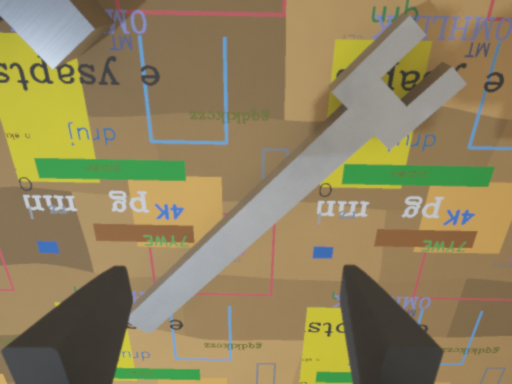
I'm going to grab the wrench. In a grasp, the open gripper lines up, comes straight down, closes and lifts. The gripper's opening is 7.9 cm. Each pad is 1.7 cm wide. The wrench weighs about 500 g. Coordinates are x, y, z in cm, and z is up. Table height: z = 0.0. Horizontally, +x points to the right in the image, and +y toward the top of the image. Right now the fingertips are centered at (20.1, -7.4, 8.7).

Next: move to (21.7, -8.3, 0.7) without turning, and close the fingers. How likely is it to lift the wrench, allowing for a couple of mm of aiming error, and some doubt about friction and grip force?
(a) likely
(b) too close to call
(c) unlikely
c
